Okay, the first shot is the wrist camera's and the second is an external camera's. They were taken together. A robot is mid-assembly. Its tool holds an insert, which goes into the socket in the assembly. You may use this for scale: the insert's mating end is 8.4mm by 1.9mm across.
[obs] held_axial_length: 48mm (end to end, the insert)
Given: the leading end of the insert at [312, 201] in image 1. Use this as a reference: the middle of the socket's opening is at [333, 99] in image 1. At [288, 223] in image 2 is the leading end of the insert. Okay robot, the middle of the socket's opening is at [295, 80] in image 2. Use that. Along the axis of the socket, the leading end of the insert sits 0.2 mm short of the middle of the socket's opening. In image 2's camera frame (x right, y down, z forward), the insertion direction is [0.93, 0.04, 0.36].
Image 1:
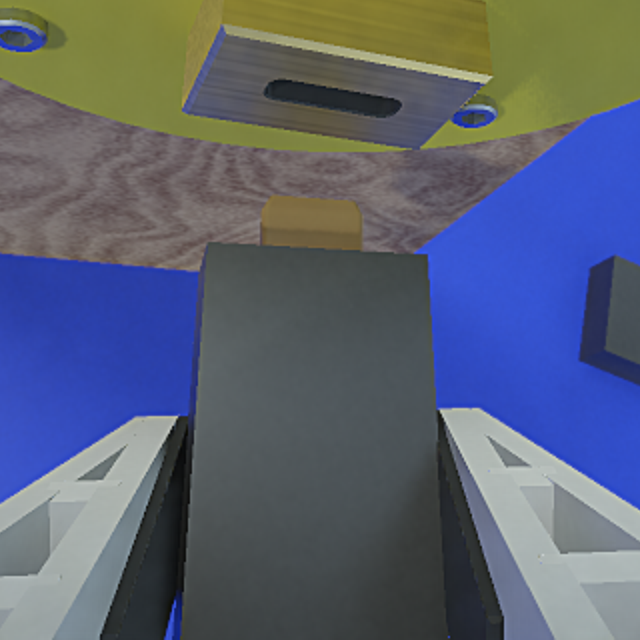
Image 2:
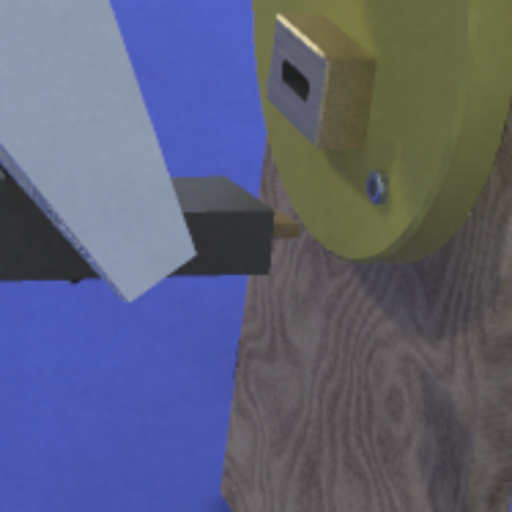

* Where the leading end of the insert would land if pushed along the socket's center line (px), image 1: [312, 200]
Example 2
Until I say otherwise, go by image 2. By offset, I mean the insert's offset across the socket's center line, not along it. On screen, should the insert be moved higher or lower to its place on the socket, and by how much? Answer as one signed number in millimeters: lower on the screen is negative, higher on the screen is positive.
+17 mm
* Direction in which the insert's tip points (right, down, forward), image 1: [-0.04, -0.88, 0.48]
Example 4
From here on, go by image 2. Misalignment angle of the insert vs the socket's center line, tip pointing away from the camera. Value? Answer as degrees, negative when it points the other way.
0.0
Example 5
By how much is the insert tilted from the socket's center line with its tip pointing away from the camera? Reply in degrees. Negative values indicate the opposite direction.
0.0
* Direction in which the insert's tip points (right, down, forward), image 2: [0.93, 0.04, 0.36]
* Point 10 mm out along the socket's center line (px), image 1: [334, 241]
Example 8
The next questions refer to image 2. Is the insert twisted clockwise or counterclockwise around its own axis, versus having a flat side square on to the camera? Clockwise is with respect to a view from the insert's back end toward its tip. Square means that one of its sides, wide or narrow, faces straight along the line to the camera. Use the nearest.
Clockwise
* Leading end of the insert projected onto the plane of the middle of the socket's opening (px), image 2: [289, 223]
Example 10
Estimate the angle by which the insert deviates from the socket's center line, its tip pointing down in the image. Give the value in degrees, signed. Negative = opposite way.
0.0
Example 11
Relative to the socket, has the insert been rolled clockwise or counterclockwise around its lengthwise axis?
Counterclockwise
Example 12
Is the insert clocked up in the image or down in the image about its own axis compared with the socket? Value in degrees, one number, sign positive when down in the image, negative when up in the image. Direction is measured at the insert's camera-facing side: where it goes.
-7.7
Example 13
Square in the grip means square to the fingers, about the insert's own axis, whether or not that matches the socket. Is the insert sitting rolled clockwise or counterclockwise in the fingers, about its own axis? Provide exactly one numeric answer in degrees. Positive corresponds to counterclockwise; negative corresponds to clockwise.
-11.2
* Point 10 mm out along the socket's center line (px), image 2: [218, 79]
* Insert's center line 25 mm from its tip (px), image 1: [309, 531]
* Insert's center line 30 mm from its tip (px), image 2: [51, 227]
